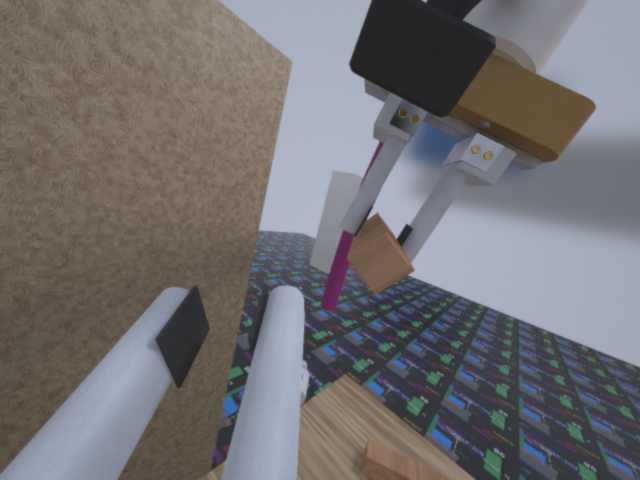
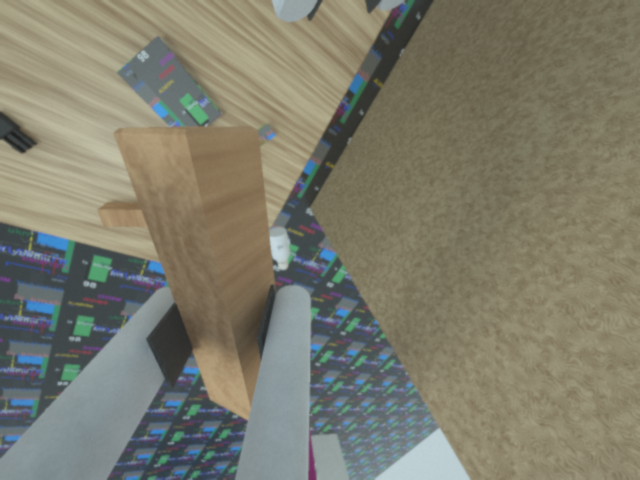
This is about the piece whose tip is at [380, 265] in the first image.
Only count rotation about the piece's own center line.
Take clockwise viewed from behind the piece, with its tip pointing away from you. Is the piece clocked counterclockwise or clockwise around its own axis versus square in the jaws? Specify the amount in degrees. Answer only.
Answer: counterclockwise, 24 degrees
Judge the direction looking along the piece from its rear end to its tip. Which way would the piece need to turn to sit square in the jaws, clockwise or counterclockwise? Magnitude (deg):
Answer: clockwise, 24 degrees
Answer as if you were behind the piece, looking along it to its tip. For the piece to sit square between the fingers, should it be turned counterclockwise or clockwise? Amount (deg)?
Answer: clockwise, 24 degrees
